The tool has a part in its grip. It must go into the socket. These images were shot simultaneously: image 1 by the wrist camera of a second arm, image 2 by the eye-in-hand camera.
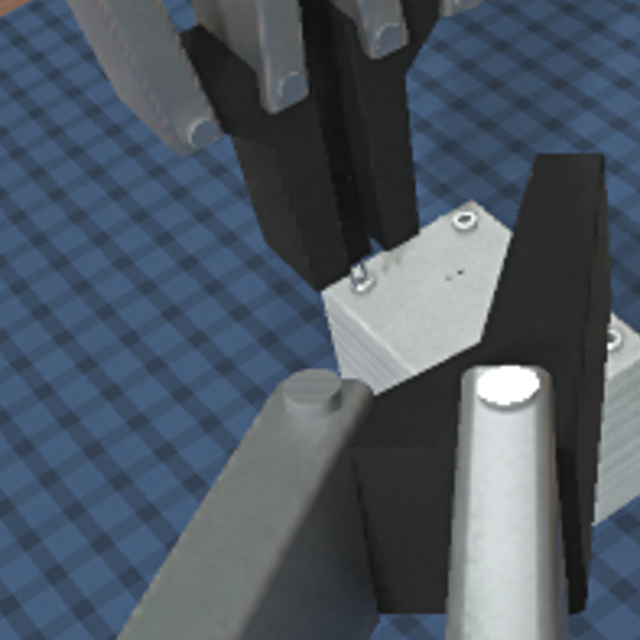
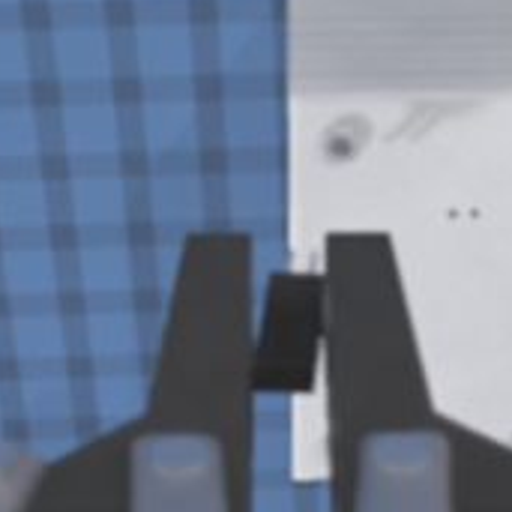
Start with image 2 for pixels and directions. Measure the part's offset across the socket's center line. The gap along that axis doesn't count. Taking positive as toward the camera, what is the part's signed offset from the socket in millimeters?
+2.7 mm

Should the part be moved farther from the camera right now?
Yes

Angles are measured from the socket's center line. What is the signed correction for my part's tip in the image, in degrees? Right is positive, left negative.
-5°

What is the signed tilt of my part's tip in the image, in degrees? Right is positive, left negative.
5°

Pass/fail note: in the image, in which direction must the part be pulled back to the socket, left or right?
Right

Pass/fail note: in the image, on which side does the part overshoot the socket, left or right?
Left
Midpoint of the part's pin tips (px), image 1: (361,283)
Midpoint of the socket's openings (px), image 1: (455,274)
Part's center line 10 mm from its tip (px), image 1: (348,243)
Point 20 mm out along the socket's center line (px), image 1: (441,188)
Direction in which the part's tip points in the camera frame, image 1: [0.06, 0.66, 0.75]
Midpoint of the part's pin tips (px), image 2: (303,253)
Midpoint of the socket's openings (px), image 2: (463,214)
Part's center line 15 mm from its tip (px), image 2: (291,328)
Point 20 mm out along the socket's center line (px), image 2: (482,304)
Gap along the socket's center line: 9.6 mm
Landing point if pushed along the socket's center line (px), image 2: (302,212)
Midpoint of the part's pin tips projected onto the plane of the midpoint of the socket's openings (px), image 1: (369,323)

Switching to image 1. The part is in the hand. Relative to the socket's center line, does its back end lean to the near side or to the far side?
Near side

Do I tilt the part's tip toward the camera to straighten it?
Yes.

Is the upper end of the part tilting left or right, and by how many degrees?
Left, 4 degrees

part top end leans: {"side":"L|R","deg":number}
{"side":"L","deg":4}
